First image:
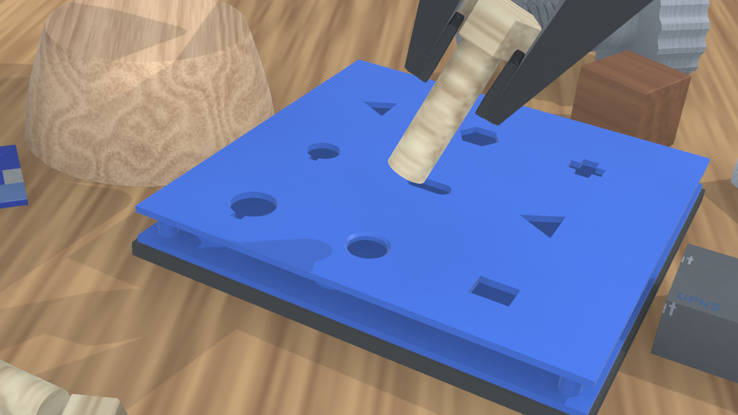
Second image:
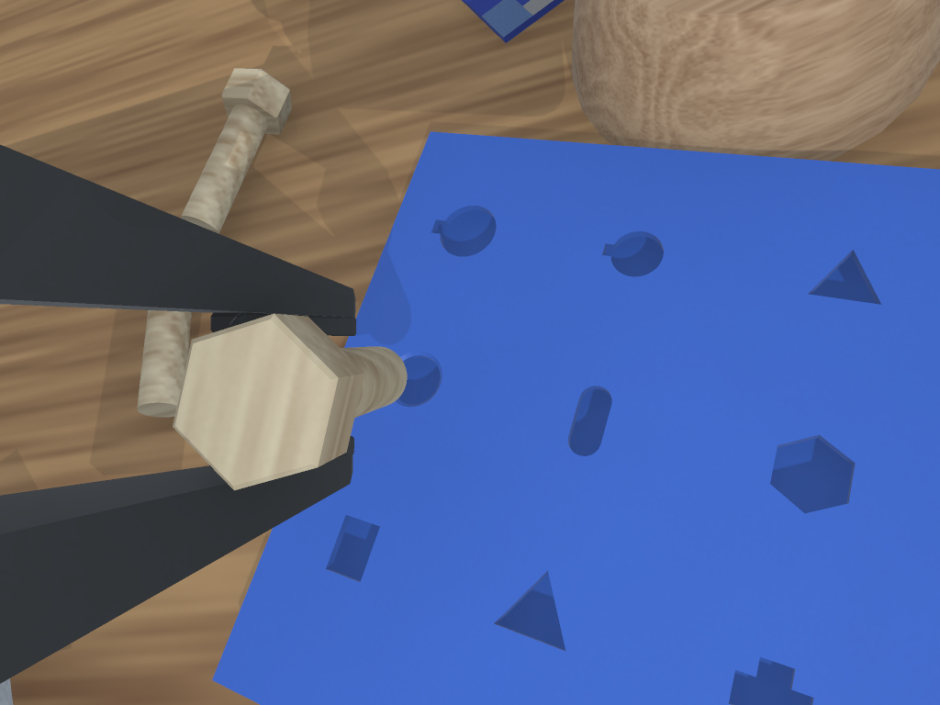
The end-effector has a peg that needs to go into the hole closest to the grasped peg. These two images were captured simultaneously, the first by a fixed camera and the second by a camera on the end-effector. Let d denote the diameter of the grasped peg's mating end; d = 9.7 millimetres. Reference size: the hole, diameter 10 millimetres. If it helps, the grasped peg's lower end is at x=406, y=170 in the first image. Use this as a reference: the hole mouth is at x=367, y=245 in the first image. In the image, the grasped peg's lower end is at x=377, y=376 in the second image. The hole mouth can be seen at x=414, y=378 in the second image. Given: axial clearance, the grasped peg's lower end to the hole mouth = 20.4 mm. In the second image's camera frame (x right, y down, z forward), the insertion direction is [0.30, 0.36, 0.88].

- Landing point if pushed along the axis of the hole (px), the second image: x=423, y=413
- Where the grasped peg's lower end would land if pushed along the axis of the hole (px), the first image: x=398, y=244
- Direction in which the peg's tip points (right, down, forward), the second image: [0.14, -0.02, 0.99]

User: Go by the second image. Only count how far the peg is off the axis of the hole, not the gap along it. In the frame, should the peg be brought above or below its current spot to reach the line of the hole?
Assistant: Above

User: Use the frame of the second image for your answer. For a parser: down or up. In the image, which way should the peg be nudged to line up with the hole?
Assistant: up
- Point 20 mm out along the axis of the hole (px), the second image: x=368, y=338
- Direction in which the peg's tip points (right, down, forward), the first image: [-0.48, 0.78, 0.39]

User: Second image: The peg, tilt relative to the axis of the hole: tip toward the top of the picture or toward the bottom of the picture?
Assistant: Up

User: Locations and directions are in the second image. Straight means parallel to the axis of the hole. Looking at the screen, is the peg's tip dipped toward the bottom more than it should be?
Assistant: No
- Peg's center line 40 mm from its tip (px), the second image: x=268, y=399

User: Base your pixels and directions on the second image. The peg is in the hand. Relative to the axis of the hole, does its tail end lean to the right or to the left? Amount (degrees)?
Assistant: Right, 8°
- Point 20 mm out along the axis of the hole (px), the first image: x=373, y=172
